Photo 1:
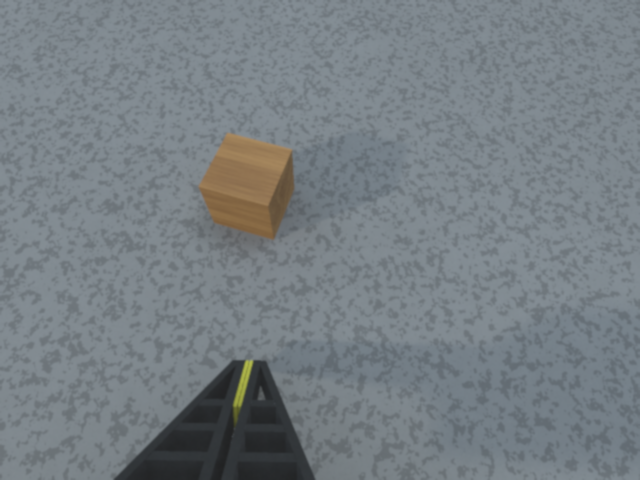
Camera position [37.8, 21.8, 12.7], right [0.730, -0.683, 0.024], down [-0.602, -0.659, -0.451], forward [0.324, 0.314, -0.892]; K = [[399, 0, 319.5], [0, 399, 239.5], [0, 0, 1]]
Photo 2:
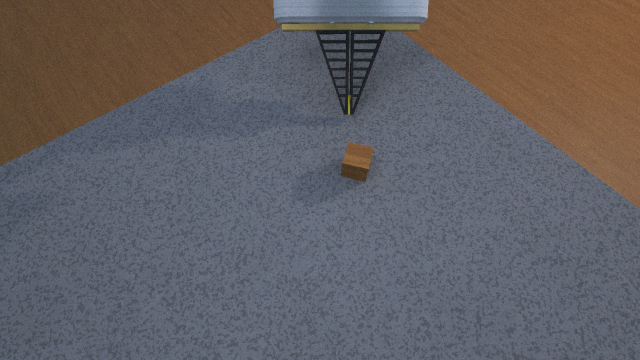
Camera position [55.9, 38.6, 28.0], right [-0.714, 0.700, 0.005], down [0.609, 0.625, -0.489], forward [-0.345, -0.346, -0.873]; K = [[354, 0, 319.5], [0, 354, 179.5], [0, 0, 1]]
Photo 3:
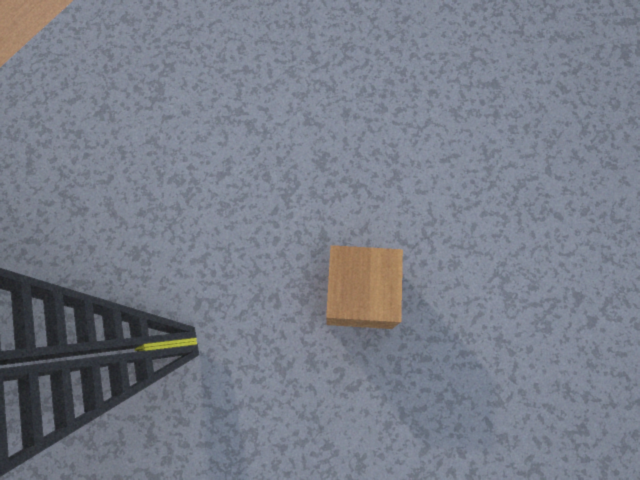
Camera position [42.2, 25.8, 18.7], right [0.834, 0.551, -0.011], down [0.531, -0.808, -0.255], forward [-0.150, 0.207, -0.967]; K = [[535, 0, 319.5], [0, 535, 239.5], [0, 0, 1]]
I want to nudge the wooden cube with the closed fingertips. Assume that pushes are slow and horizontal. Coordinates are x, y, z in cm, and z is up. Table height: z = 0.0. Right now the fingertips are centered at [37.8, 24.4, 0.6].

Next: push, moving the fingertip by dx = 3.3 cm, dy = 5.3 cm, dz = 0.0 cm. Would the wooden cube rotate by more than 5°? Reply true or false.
true

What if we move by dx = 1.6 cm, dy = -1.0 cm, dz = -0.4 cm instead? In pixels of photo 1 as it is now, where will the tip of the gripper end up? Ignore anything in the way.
[314, 359]

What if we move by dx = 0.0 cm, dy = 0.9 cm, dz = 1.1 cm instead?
[224, 338]
